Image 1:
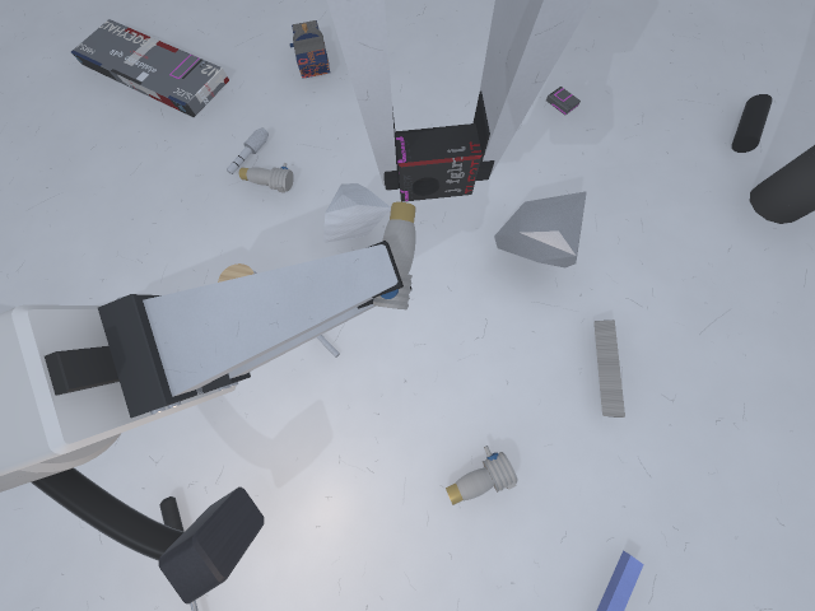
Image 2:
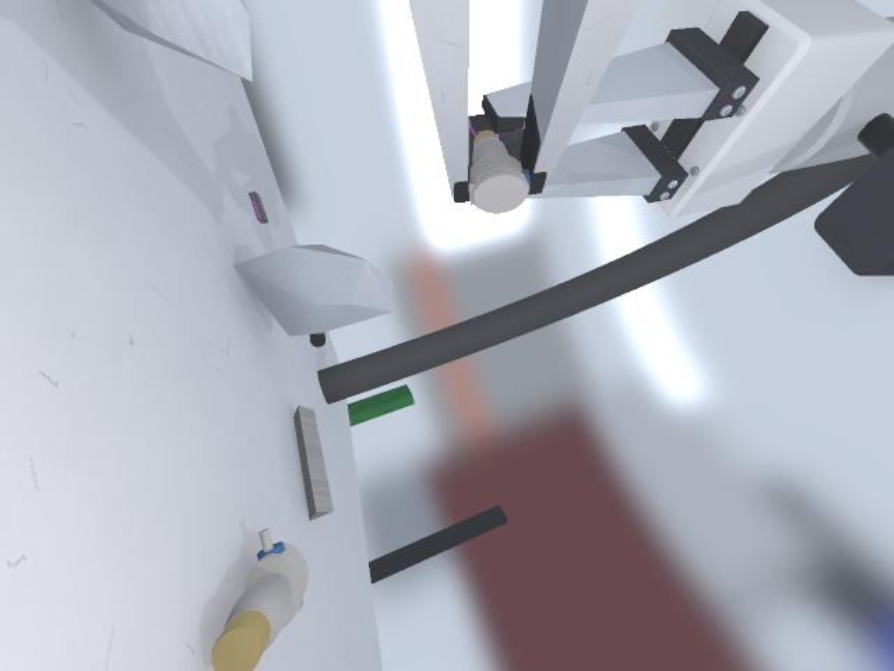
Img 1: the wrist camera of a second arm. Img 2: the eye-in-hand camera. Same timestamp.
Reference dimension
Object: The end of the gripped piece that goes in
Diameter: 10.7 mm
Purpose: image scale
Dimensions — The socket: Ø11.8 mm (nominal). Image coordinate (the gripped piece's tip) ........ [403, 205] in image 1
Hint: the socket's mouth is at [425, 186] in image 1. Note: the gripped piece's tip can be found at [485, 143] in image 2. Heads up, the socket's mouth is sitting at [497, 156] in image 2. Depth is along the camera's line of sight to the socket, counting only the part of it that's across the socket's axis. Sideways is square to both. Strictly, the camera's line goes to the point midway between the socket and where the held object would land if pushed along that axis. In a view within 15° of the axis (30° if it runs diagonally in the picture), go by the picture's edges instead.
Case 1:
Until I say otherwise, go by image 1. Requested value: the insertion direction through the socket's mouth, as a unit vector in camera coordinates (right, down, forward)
[-0.10, -0.95, 0.30]

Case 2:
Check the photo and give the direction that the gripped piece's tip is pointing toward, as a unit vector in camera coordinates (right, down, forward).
[0.13, -0.99, -0.01]

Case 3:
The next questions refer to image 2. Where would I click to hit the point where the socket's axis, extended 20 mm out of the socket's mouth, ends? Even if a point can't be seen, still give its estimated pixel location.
[516, 185]

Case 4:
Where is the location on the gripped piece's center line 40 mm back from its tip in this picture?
[498, 188]

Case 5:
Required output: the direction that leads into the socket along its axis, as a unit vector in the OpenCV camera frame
[-0.35, -0.84, 0.42]

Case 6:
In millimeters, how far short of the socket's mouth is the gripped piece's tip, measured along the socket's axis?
2 mm

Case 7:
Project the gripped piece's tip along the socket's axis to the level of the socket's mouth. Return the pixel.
[483, 140]

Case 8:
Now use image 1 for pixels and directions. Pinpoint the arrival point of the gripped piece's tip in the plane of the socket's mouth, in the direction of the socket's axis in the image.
[403, 201]

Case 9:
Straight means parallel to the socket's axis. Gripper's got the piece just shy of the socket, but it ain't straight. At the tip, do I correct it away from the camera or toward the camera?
Away

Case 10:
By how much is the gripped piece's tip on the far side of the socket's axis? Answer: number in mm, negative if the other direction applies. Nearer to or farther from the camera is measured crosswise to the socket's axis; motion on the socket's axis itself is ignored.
8

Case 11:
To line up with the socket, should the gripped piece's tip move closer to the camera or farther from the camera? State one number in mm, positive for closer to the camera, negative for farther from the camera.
8

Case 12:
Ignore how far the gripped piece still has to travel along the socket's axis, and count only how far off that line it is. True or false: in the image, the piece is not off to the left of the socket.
False

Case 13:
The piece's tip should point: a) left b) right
a

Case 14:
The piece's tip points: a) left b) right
b
